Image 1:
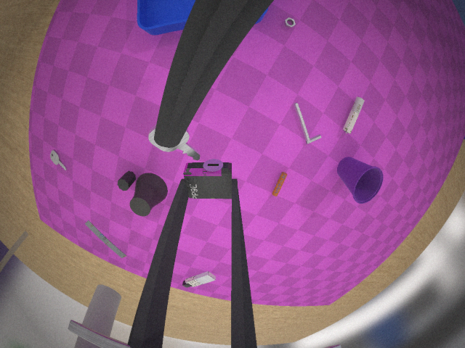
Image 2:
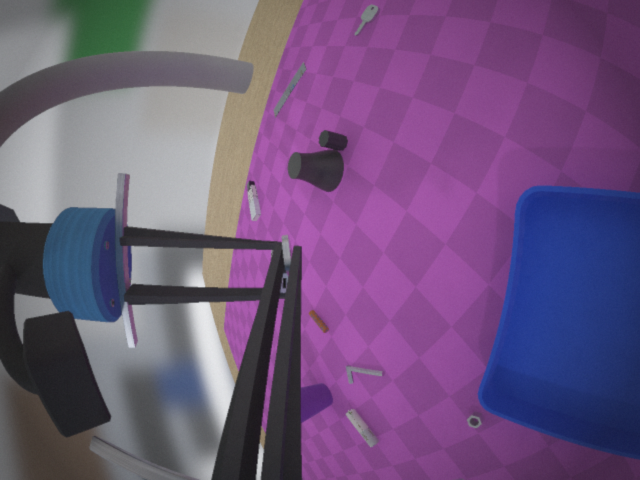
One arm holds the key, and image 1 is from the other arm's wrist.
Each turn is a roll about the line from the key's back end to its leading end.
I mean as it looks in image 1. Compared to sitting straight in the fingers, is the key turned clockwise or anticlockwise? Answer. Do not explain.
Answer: anticlockwise
